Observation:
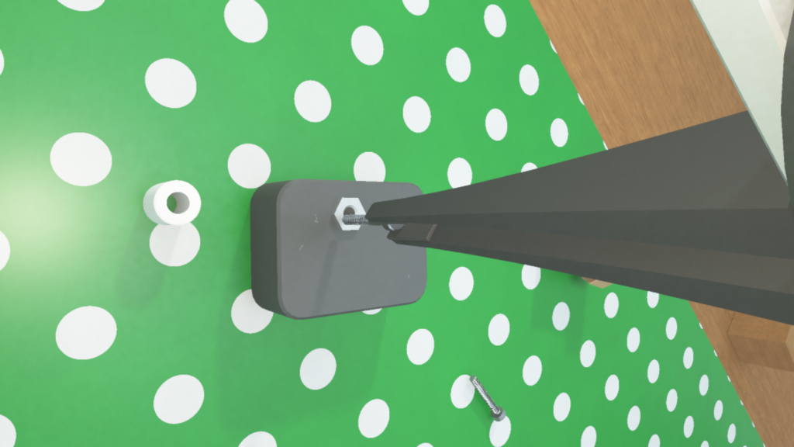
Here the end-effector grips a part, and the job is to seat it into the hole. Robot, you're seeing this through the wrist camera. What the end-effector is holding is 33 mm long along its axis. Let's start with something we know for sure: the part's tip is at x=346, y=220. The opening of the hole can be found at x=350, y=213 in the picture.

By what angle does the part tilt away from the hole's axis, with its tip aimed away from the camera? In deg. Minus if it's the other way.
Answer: 2
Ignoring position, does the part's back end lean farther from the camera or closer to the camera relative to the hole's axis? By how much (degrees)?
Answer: 2 degrees closer
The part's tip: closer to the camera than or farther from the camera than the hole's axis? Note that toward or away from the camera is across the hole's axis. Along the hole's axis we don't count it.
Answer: closer
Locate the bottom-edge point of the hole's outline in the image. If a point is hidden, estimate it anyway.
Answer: x=350, y=220
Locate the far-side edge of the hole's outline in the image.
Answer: x=356, y=213
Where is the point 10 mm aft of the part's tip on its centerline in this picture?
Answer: x=359, y=219
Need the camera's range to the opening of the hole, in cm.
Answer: 20.7 cm
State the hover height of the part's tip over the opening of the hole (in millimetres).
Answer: 2.8
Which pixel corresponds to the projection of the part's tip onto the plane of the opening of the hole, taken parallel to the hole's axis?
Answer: x=342, y=220
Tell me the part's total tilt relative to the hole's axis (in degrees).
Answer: 2
